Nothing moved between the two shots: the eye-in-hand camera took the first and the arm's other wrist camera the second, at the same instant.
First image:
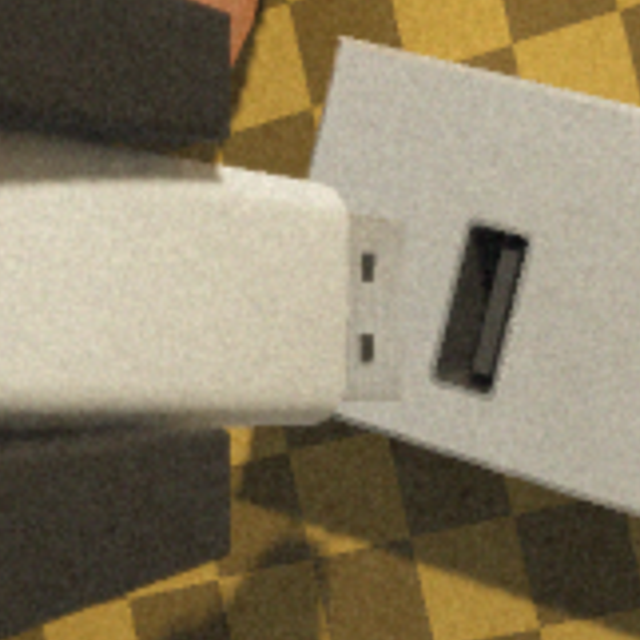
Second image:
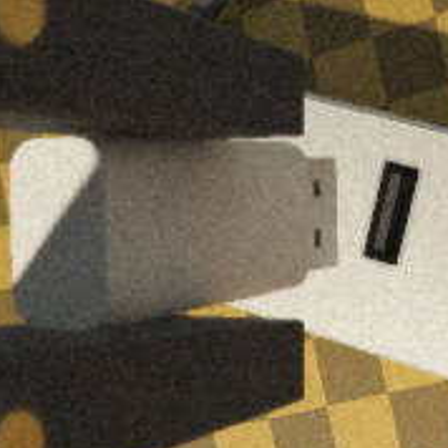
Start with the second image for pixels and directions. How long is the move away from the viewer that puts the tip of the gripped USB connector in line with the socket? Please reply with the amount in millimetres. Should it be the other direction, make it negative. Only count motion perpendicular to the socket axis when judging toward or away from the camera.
0
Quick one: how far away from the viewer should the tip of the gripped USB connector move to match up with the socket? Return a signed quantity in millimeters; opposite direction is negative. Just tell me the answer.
0
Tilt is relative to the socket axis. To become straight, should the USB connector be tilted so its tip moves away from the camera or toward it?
It should be tilted so its tip moves toward the camera.
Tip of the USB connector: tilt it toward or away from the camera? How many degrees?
Toward, 3°
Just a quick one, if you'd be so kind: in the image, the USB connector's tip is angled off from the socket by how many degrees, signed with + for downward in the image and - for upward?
-3°
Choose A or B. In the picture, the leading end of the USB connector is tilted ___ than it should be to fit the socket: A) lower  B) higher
B
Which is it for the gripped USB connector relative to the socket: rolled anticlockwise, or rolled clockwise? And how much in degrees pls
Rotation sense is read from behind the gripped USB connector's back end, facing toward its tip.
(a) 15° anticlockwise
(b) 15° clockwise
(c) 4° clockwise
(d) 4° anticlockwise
a
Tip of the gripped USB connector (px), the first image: (375, 310)
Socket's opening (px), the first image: (481, 308)
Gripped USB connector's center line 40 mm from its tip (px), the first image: (27, 283)
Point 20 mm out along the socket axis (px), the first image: (374, 311)
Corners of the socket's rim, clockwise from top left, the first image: (472, 222), (529, 238), (490, 395), (433, 378)
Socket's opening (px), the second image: (391, 213)
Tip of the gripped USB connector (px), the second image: (319, 211)
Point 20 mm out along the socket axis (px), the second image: (316, 211)
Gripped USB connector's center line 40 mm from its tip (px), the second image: (126, 228)
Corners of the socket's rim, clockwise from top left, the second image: (385, 159), (420, 169), (396, 266), (362, 256)
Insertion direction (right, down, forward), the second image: [0.44, 0.00, 0.90]
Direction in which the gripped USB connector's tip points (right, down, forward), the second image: [0.39, -0.05, 0.92]
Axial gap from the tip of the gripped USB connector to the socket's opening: 20 mm
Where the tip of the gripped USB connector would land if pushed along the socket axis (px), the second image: (392, 213)
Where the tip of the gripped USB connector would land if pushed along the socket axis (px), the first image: (479, 308)
